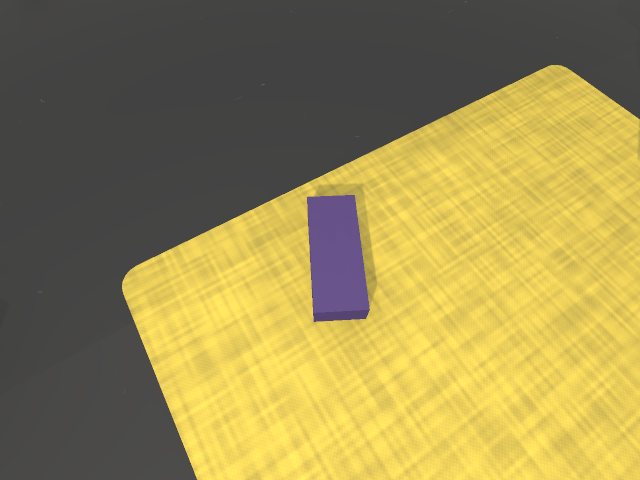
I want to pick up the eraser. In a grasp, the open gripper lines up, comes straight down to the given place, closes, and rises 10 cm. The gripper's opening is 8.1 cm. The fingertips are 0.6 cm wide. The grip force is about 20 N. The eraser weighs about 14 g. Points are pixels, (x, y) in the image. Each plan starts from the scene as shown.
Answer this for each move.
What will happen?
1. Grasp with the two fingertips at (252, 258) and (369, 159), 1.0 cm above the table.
It slips out as the fingers close.
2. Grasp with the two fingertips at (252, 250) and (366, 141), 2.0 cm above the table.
The fingers miss it, and close on air.
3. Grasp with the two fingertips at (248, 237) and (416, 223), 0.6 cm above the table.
It's held firmly, and lifts cleanly.
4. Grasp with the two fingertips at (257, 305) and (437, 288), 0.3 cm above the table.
It's held firmly, and lifts cleanly.
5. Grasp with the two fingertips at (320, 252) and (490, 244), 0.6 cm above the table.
A finger hits the eraser on the way in.
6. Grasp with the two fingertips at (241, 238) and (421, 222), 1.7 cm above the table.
The fingers miss it, and close on air.
